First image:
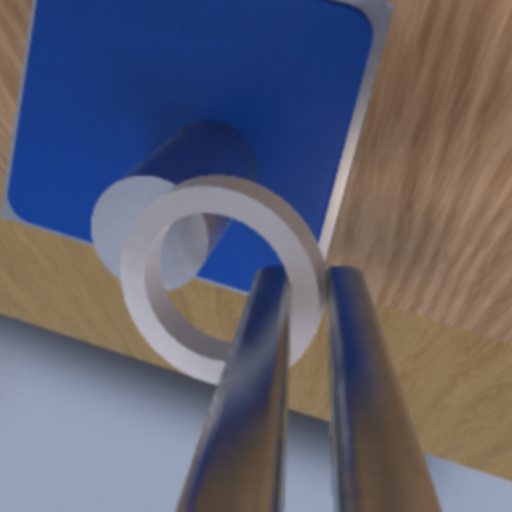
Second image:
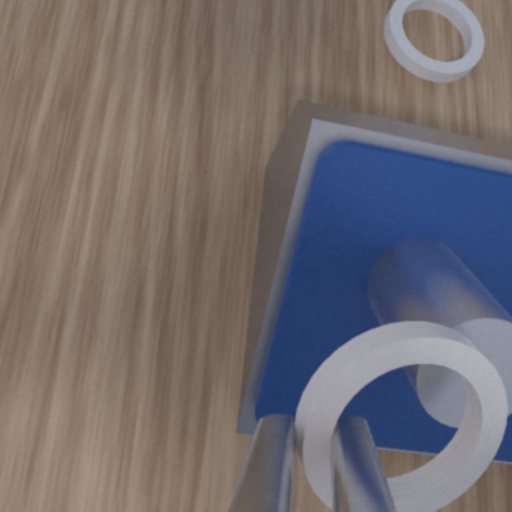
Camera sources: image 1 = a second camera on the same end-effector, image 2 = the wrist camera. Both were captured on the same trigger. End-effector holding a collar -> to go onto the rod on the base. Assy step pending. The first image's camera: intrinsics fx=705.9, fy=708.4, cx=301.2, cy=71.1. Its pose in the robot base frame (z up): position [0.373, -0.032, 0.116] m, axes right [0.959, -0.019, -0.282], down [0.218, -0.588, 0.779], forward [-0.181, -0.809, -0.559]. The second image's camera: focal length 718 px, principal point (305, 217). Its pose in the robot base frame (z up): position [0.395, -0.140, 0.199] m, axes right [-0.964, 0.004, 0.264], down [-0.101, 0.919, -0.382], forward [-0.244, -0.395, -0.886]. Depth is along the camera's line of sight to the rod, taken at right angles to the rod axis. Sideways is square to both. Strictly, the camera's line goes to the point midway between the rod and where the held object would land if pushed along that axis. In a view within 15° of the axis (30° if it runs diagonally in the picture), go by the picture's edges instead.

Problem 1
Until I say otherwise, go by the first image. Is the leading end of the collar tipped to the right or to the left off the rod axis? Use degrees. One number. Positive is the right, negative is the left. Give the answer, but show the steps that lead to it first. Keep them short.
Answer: Leading end at (228, 272)
10 mm back along its center line: (206, 299)
If it were straight, that would be at (212, 300)
The difference has a component of 5.4 px to the left
At about 5.91 px/mm, that's 5.4 / 5.91 = 0.9 mm
Its rear end leans asin(0.9 / 10) = 5° that way, so its leading end points to the right
Answer: 5
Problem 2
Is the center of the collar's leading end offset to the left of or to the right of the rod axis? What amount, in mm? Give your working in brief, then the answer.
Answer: Leading end at (228, 272), rod at (148, 234)
Gap along the axis ≈ 11.5 mm
Pushed straight on, it lands at (244, 245)
Its miss has a component of 83.2 px to the right
Scale that way ≈ 4.98 px/mm
Offset = 83.2 / 4.98 = 16.7 mm
Answer: right, 16.7 mm
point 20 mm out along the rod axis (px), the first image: (105, 281)
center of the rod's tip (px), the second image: (478, 375)
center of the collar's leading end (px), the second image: (395, 414)
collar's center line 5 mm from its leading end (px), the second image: (406, 430)
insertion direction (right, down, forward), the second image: [-0.15, -0.33, 0.93]
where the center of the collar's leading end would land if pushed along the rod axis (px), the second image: (379, 379)
